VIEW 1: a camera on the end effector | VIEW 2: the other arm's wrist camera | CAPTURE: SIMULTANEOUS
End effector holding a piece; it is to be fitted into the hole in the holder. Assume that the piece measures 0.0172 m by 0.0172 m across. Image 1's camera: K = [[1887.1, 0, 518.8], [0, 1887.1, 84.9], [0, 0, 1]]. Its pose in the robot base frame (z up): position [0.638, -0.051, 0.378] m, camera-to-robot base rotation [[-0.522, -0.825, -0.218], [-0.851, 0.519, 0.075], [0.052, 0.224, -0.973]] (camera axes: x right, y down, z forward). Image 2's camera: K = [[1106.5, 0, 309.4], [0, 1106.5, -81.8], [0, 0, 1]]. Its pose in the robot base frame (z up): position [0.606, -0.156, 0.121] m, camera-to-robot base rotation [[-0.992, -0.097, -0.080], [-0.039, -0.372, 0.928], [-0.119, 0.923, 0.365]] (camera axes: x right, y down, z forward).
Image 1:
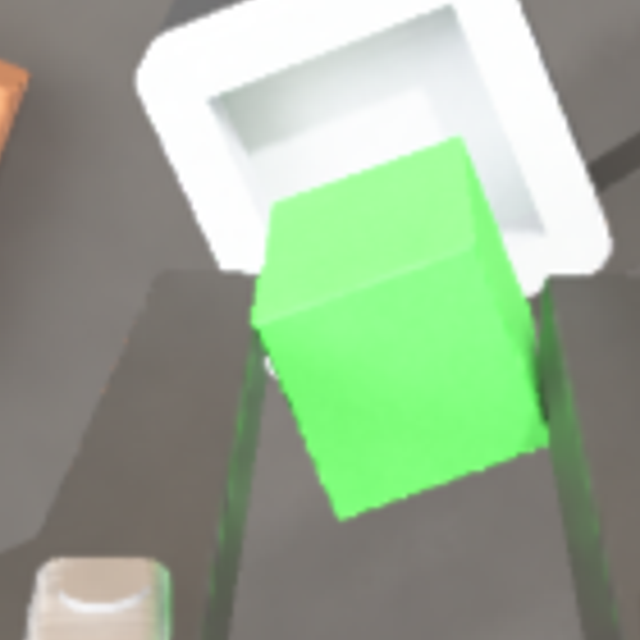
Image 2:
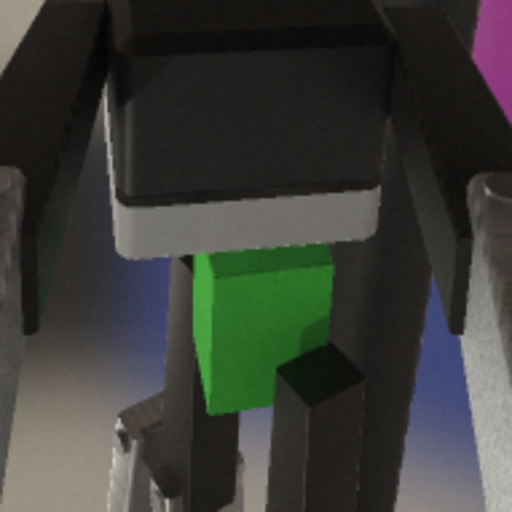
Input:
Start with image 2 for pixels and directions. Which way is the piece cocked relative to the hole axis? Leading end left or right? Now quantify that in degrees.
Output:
Left, 0.6 degrees

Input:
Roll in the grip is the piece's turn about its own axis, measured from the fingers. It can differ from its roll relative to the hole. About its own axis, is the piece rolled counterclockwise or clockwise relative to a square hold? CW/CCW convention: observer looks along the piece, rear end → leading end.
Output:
Counterclockwise

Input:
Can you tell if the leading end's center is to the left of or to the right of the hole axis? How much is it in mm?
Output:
Right, 5 mm

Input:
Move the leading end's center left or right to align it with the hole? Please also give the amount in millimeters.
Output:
Left, 5 mm

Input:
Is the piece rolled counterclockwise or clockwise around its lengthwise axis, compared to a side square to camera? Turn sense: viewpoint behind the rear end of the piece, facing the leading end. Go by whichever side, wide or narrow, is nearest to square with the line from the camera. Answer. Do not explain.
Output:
Clockwise

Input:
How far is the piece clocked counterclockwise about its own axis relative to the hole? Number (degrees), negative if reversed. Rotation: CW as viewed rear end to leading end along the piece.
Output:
-1.3

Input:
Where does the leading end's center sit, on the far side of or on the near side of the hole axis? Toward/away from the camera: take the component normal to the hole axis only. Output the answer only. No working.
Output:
Far side
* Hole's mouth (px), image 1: [379, 167]
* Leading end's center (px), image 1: [402, 254]
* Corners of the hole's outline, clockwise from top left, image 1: [204, 98], [452, 0], [548, 234], [308, 327]
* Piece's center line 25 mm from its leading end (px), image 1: [405, 380]
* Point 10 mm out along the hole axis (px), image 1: [378, 204]
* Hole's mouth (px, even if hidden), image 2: [231, 172]
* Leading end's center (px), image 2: [262, 230]
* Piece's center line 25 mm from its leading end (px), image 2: [255, 361]
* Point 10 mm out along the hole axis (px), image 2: [229, 229]
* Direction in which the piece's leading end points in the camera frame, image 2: [0.06, -0.92, -0.39]
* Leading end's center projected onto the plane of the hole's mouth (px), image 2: [266, 170]
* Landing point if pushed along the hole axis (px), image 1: [401, 213]
